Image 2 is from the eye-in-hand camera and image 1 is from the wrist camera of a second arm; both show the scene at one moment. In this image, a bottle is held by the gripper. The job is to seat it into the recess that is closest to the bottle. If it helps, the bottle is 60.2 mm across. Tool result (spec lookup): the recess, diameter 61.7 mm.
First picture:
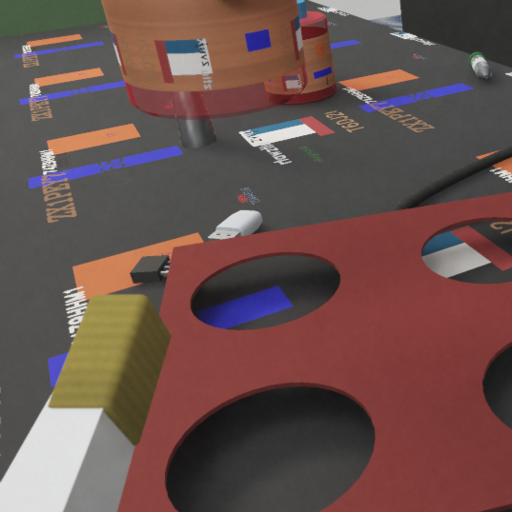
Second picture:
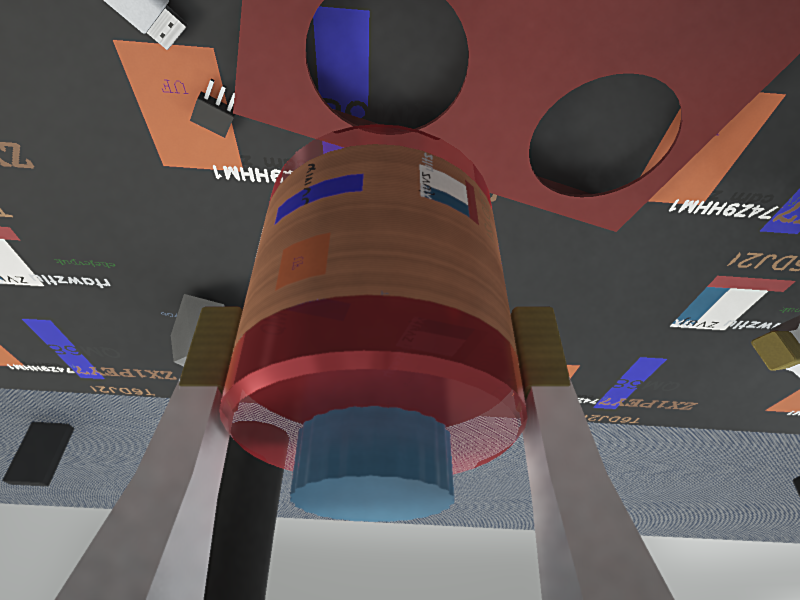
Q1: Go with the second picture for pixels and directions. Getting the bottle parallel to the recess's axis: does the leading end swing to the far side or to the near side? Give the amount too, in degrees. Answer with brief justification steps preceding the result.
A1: Leading end at (381, 216)
50 mm back along its center line: (376, 375)
If it were straight, that would be at (369, 377)
The difference has a component of 2.7 px to the near side
At about 2.12 px/mm, that's 2.7 / 2.12 = 1.3 mm
Its tail end leans asin(1.3 / 50) = 1° that way, so its leading end points to the far side
Final answer: Near side, 1°
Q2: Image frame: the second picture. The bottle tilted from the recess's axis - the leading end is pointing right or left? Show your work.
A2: Leading end at (381, 216)
50 mm back along its center line: (376, 375)
If it were straight, that would be at (369, 377)
The difference has a component of 7.1 px right
At about 4.6 px/mm, that's 7.1 / 4.6 = 1.5 mm
Its tail end leans asin(1.5 / 50) = 2° that way, so its leading end points left
Final answer: Left
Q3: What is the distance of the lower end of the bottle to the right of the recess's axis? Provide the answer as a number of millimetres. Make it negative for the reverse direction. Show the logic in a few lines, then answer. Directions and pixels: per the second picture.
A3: Leading end at (381, 216), recess at (387, 64)
Gap along the axis ≈ 81.9 mm
Pushed straight in, it lands at (393, 64)
Its miss has a component of 6.8 px right
Scale that way ≈ 2.64 px/mm
Offset = 6.8 / 2.64 = 2.6 mm
Final answer: 2.6
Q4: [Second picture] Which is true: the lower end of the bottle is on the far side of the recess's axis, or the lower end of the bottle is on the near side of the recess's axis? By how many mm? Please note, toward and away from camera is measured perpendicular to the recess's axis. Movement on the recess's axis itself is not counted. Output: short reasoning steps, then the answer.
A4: The second picture: leading end at (381, 216), recess at (387, 64)
The first picture: leading end at (222, 93), recess at (266, 287)
Let g be the gap along the axis, d the offset away from the second picture's camera, and s the offset to the right in the second picture
s ≈ 2.6 mm
In the second picture it looks 38.1 mm out along the axis: 0.47 g + 0.88 d - 0.01 s = 38.1
In the first picture it looks 70.3 mm out along the axis: 0.87 g - 0.07 d - 0.48 s = 70.3
Solving: g = 82.2 mm, d = -0.6 mm
Final answer: Near side, 0.6 mm
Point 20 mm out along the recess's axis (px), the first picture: (256, 245)
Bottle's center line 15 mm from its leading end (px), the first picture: (213, 49)
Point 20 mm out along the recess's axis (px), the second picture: (384, 94)
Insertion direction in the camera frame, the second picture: [0.03, -0.81, 0.59]
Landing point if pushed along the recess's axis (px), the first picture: (269, 289)
